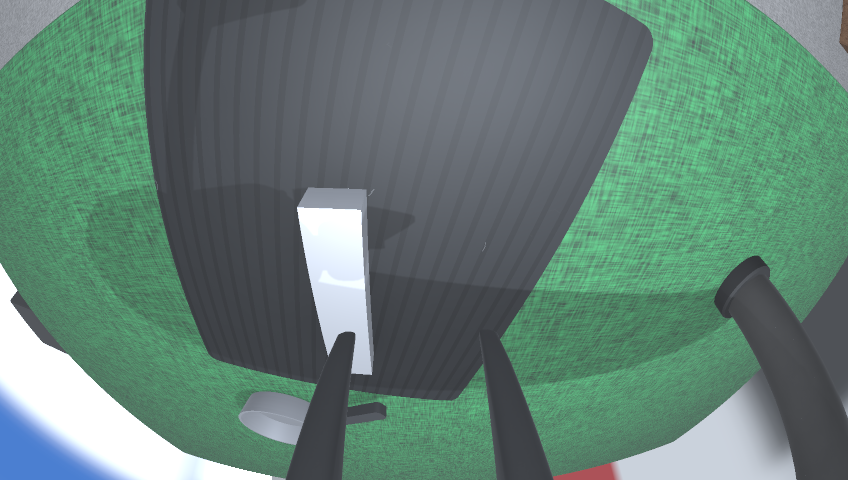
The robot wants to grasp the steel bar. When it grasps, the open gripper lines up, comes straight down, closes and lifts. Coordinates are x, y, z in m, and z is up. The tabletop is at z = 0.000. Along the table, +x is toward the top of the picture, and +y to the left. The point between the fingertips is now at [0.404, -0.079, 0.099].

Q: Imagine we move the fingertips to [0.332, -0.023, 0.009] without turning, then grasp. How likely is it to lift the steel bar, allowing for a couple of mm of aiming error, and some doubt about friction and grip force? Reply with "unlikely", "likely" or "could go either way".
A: likely

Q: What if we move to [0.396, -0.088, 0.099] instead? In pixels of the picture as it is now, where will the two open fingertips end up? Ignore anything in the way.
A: [376, 346] and [494, 342]

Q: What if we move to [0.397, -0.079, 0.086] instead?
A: [360, 322] and [473, 320]
